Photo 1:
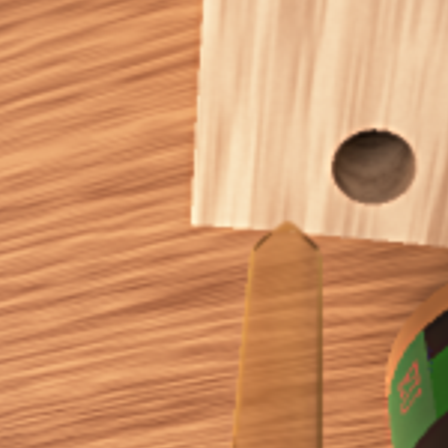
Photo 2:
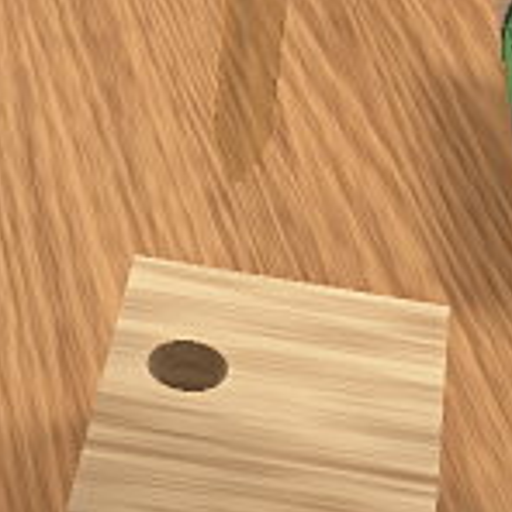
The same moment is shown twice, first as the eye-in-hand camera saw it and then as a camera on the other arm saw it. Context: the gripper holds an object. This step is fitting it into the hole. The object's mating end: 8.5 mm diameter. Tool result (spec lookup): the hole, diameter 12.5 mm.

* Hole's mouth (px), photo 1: (374, 167)
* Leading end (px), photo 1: (287, 228)
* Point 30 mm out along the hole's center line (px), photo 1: (388, 277)
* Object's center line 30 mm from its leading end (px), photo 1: (280, 382)
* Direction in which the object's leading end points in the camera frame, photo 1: [0.02, -0.70, 0.72]
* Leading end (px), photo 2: (237, 178)
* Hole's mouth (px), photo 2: (187, 365)
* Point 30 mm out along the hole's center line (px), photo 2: (206, 199)
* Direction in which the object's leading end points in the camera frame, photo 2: [-0.11, 0.69, 0.72]
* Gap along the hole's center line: 26.0 mm
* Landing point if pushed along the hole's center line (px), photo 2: (219, 319)
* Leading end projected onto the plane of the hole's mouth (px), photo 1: (289, 139)
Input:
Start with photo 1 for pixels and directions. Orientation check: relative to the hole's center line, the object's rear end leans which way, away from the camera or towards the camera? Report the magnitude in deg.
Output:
Away, 1 deg
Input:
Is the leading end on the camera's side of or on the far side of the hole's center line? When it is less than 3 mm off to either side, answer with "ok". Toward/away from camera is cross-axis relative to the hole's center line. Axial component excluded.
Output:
Camera's side
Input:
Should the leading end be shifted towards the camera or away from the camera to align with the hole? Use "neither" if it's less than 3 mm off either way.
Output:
Away
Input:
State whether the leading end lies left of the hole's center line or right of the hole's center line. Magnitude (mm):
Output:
Left, 12.0 mm
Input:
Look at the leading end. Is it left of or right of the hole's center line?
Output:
Left
